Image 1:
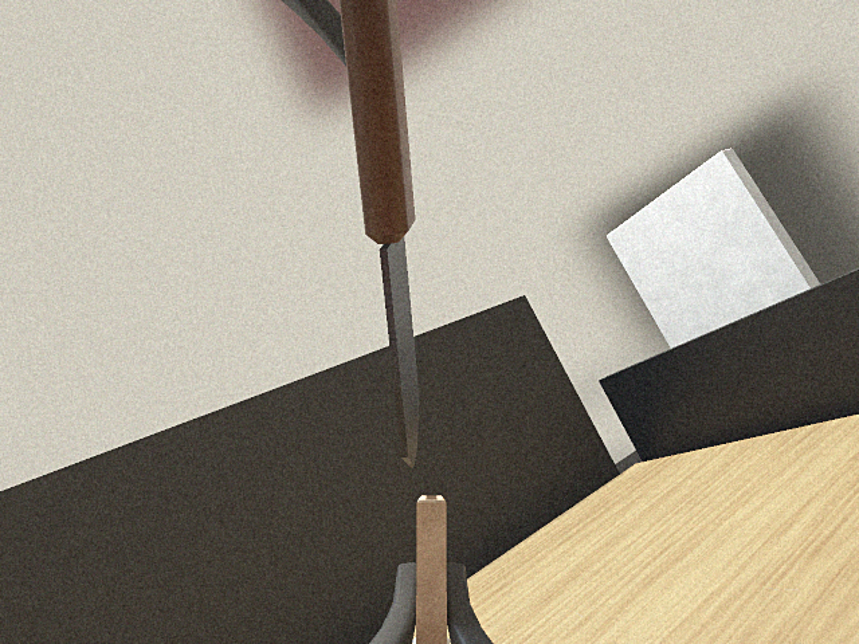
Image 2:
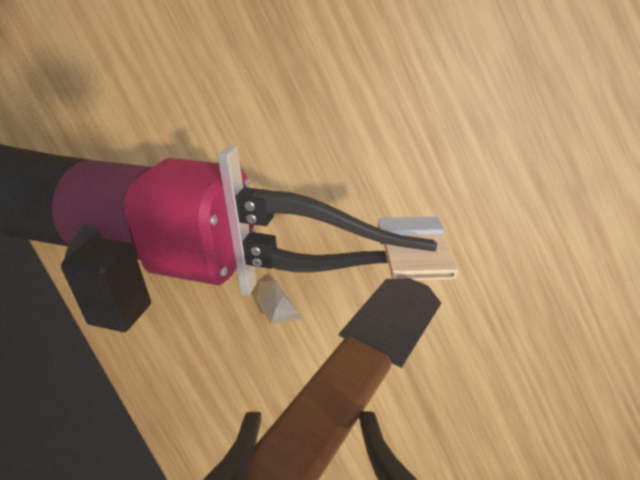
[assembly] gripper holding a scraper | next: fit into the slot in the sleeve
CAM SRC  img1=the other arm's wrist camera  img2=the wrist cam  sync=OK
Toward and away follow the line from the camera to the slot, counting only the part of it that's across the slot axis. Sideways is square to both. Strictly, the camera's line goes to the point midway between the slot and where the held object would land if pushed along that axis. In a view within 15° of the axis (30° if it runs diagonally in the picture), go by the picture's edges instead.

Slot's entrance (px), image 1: (431, 497)
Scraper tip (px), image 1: (414, 456)
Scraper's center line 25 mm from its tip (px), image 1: (404, 352)
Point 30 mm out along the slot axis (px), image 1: (431, 368)
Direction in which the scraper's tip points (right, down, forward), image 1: [0.08, 0.95, 0.29]
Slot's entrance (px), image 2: (425, 275)
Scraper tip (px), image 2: (419, 282)
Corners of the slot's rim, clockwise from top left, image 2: (396, 274), (454, 273), (453, 277), (396, 278)
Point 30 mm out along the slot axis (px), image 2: (440, 322)
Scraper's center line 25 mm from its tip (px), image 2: (396, 312)
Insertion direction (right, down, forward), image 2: [-0.02, -0.55, 0.83]
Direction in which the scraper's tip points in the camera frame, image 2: [0.54, -0.41, 0.73]
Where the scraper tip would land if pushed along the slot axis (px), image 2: (415, 270)
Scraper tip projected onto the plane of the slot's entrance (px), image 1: (413, 498)
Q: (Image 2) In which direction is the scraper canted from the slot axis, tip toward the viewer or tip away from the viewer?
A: Away
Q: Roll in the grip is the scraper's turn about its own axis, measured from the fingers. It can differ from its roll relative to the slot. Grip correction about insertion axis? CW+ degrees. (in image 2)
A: -3.6°
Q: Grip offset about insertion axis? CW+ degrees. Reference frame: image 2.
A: +3.6°
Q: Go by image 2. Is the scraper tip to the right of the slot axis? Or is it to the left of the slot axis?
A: Left
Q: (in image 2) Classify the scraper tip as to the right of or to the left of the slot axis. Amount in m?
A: Left, 0.0035 m
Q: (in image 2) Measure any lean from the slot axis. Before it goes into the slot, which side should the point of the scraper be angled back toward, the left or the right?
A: It should be angled back toward the left.
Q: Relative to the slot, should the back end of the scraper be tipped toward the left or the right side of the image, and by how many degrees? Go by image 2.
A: Toward the right side, 29.6 degrees
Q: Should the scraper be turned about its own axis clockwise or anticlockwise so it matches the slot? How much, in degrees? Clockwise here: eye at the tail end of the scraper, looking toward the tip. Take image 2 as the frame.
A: Anticlockwise, 4.9 degrees
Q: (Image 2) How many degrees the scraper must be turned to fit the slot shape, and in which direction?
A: 4.9° counterclockwise
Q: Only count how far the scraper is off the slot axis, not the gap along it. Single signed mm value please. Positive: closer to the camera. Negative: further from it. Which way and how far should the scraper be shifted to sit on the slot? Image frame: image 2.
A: -5.3
